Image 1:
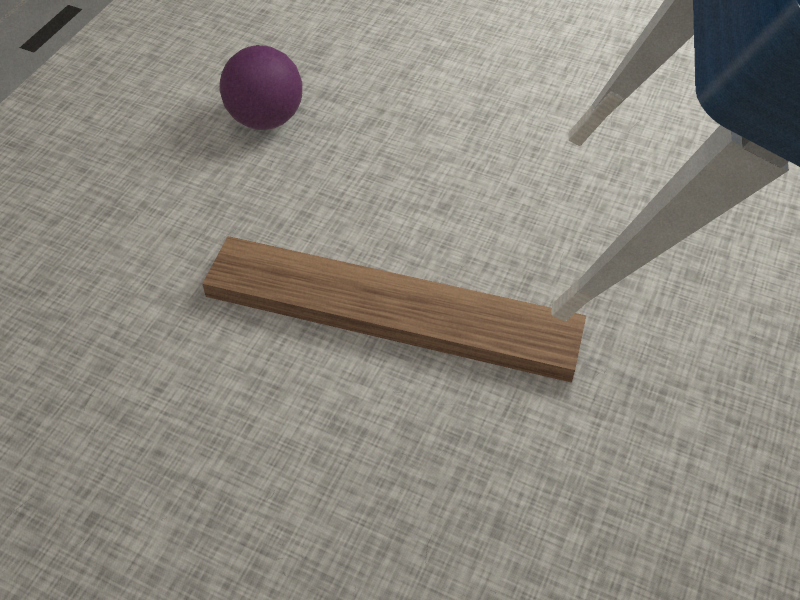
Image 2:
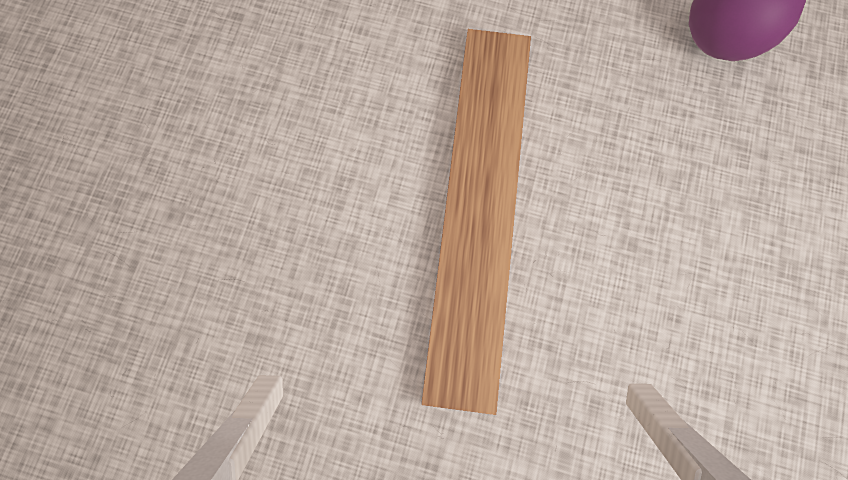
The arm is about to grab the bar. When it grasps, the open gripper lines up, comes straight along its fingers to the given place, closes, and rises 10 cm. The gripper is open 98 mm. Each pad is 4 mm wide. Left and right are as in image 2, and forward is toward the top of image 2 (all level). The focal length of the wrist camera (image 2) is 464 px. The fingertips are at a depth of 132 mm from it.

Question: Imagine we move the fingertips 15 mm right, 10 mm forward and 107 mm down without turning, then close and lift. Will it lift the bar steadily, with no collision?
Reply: Yes
